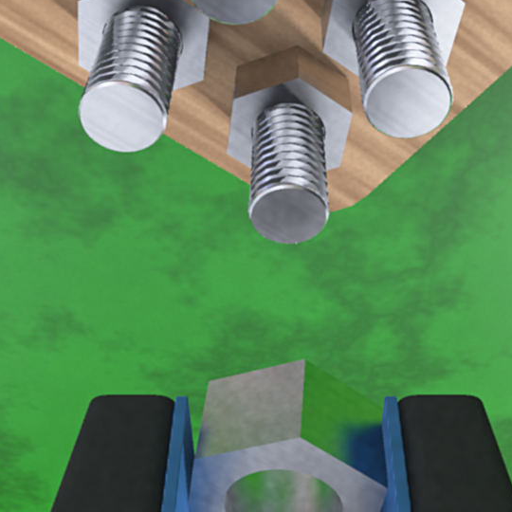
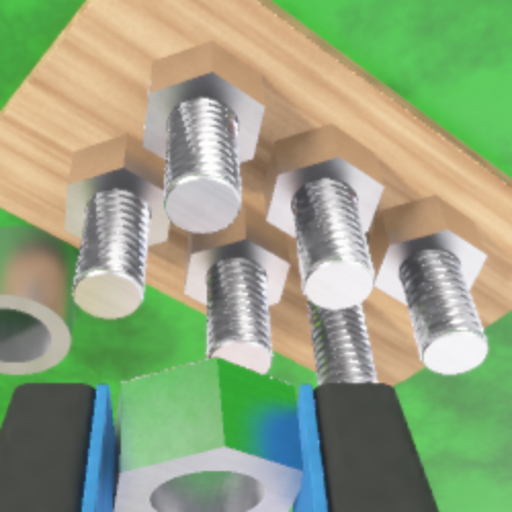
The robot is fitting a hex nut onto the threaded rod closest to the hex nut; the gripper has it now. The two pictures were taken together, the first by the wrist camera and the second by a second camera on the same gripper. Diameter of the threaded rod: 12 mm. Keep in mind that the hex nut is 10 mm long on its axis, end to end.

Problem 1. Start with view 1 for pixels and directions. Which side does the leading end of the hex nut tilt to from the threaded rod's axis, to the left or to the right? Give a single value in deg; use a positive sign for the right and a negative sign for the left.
4

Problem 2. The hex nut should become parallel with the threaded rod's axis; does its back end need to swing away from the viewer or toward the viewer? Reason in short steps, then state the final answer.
If it were straight, the hex nut would be seen about 56° from end-on
It's seen about 51° from end-on
Its back end leans 56 - 51 = 5° toward the viewer, so its leading end points away from the viewer
Answer: Away

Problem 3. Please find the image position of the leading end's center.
(289, 426)

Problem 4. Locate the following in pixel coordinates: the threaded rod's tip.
(288, 216)

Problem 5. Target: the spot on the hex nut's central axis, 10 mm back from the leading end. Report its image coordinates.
(283, 506)

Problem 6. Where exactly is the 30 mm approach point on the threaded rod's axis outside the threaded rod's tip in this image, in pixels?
(289, 391)

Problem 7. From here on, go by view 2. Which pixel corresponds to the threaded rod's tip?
(202, 206)

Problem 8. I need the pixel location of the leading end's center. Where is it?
(201, 407)

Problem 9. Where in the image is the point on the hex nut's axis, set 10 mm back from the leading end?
(207, 495)

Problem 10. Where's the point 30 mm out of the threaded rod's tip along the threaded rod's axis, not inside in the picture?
(201, 375)

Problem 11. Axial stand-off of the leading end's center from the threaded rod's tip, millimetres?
34.5 mm

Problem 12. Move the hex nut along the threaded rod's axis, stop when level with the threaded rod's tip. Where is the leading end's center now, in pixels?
(202, 205)

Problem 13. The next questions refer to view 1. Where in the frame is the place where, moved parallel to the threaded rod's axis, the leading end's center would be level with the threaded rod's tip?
(288, 217)

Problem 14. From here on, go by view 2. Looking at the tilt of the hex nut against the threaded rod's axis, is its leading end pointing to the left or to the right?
Left

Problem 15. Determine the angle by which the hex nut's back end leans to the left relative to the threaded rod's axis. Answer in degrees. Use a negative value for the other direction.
-4
